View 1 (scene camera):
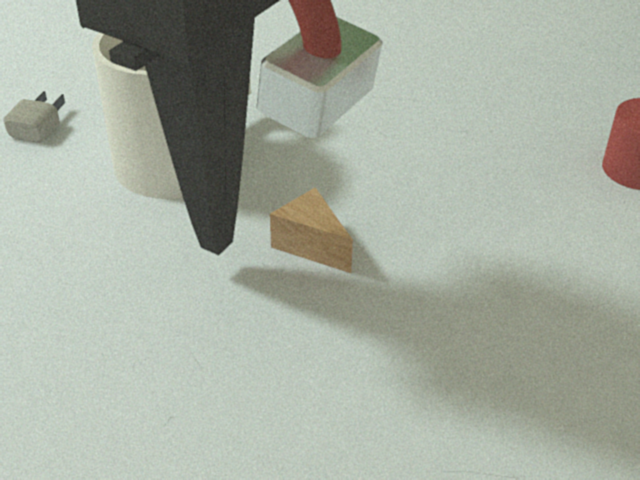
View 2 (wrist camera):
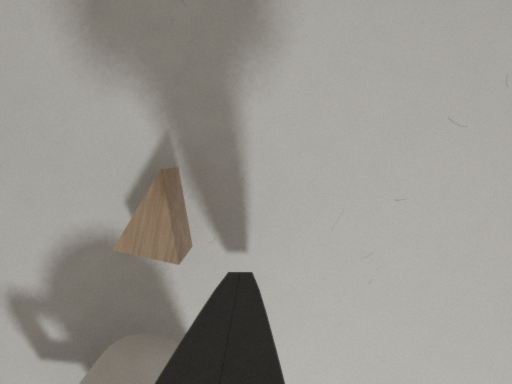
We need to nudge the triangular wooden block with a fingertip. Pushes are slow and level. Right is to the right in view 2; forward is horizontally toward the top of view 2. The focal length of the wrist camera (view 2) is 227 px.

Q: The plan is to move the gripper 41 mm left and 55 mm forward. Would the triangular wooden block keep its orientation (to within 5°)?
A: No.

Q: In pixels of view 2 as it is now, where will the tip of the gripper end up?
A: [155, 174]

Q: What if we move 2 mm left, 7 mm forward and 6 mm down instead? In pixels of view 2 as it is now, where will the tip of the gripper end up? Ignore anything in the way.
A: [237, 262]
